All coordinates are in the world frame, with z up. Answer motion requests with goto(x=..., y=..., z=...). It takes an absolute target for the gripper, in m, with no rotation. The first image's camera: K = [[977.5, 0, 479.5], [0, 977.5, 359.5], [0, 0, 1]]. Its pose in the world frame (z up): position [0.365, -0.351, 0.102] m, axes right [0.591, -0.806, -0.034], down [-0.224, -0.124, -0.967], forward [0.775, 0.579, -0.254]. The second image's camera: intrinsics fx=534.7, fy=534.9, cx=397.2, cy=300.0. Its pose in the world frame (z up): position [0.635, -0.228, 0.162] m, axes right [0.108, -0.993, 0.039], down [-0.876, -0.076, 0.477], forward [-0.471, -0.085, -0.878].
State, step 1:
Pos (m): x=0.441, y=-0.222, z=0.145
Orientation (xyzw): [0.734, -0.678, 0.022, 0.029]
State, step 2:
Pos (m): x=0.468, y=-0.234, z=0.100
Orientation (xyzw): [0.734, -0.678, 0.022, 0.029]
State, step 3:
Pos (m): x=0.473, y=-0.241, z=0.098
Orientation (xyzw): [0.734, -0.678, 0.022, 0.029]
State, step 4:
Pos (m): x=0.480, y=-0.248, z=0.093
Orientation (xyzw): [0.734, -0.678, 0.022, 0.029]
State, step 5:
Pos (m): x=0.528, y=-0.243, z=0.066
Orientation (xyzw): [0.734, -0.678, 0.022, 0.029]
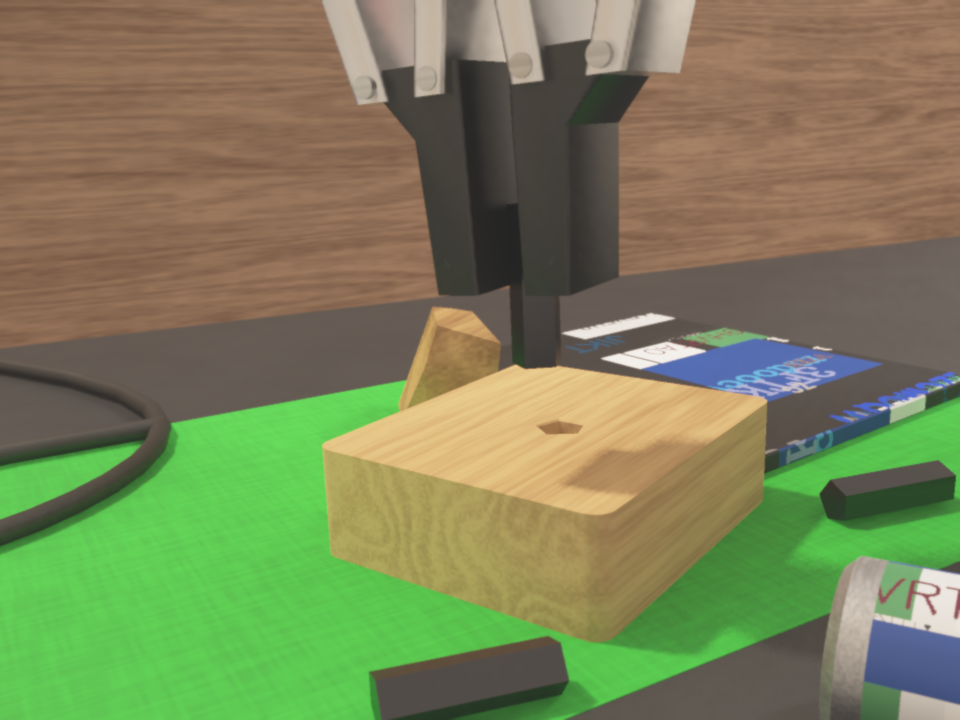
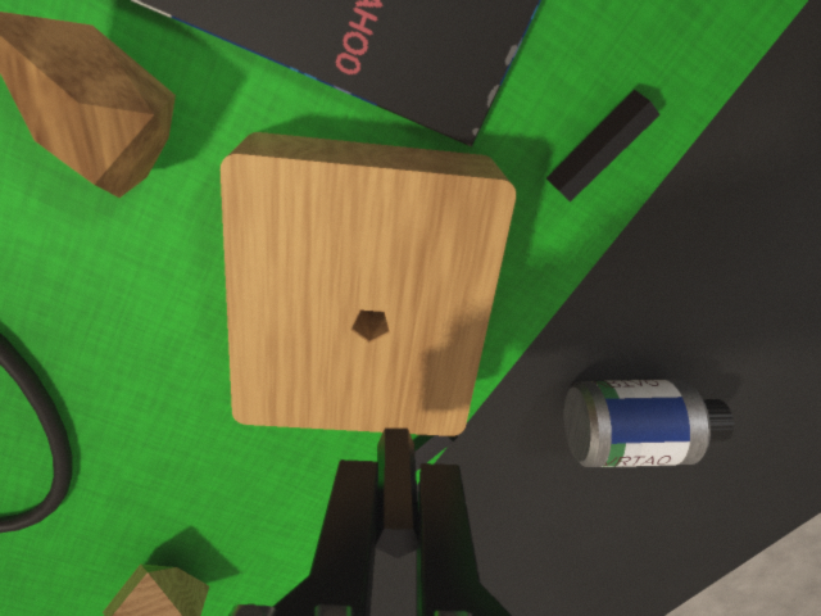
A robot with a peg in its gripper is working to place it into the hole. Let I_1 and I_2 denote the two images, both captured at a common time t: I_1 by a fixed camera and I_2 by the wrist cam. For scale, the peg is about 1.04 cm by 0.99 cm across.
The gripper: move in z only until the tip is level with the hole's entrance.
goto(x=0.528, y=-0.243, z=0.044)

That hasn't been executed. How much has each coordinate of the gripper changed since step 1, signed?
x=0.087, y=-0.021, z=-0.079
